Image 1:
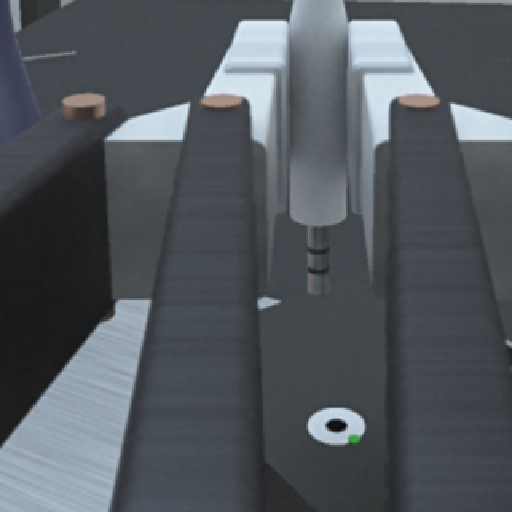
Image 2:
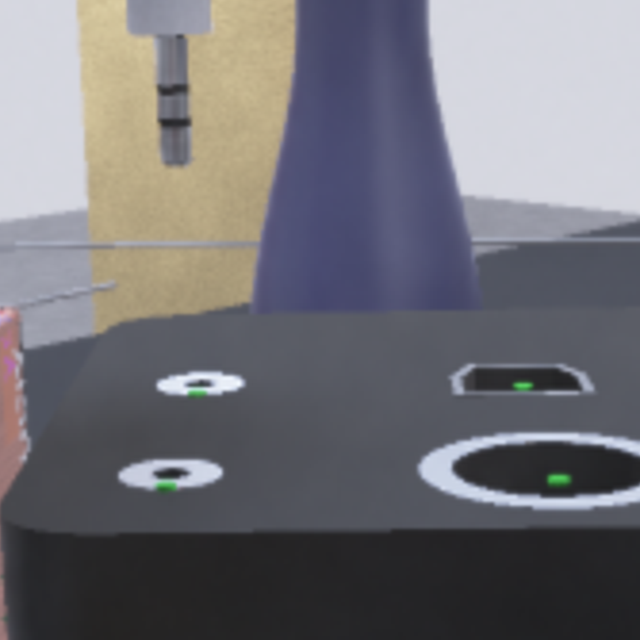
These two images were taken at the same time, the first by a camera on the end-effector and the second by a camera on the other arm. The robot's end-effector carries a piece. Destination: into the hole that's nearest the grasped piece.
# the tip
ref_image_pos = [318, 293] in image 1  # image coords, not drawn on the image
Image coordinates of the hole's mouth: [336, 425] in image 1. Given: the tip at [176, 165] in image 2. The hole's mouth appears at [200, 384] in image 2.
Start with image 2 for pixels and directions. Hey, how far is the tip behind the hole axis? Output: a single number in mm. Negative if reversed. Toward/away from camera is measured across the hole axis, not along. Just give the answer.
+2.7
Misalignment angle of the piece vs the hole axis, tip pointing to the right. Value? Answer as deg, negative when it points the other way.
+1
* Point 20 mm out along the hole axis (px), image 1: [336, 317]
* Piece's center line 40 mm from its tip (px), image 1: [318, 57]
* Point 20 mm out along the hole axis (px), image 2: [193, 202]
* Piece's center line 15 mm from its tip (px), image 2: [169, 23]
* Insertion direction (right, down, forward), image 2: [0.02, 0.96, 0.28]
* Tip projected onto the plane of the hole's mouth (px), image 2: [185, 379]
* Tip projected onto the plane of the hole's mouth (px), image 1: [318, 422]
